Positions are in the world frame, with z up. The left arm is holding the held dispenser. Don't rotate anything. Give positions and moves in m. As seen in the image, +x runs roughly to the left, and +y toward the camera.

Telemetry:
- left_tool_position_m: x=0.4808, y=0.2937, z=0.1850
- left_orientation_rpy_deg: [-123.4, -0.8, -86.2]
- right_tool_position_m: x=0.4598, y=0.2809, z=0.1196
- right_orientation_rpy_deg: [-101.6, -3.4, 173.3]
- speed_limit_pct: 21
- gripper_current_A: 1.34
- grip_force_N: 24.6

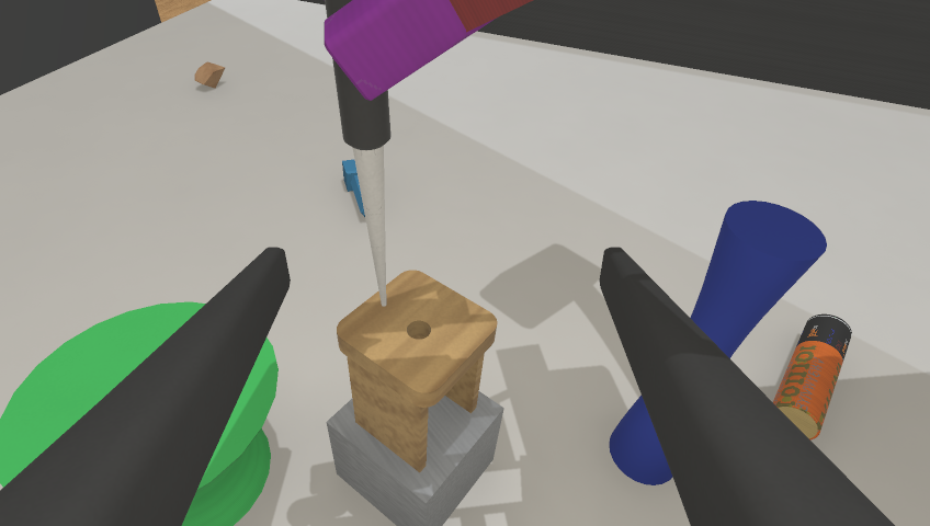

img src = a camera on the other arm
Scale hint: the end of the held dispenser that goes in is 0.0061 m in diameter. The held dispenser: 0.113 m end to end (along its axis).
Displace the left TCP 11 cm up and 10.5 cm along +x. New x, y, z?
x=0.5858, y=0.2937, z=0.2950
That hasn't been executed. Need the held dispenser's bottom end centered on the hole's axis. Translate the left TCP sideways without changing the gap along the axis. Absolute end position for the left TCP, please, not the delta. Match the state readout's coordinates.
x=0.4719, y=0.2915, z=0.1850
